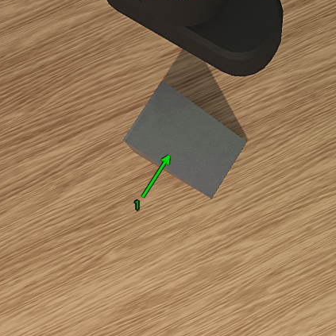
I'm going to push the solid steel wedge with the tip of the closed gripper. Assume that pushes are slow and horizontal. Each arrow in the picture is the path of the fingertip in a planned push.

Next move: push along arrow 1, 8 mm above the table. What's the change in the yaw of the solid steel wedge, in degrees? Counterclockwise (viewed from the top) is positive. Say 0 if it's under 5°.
0
